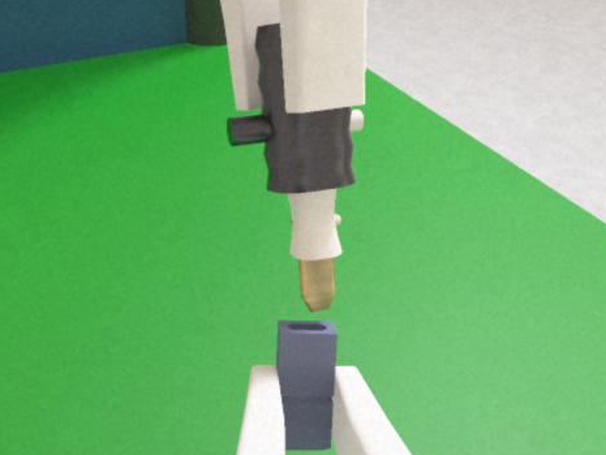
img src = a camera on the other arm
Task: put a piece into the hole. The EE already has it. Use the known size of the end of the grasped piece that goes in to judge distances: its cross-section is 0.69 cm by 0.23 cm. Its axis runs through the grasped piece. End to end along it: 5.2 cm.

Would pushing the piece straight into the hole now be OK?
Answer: No. Swing the piece's tail end 7° to the right, pivoting on its tip. Twist it 12° clockwise, as seen from its tail end. Move the piece 2.1 mm to the left and 2.6 mm nearer to the camera. Then push it straight in.

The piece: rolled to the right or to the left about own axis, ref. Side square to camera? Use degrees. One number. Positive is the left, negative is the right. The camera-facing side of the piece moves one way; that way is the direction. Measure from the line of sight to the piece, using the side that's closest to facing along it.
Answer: -19

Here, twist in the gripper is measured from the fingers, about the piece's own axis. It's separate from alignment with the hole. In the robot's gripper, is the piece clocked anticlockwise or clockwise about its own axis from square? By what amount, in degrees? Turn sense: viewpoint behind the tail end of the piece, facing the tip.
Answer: clockwise, 14°
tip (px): (319, 309)
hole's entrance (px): (306, 327)
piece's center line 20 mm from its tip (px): (312, 205)
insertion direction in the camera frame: [-0.03, 0.98, 0.18]
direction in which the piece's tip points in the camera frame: [0.09, 0.98, 0.19]
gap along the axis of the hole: 2.5 mm
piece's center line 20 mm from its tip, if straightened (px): (325, 204)
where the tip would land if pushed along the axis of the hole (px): (318, 322)
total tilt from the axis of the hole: 7°
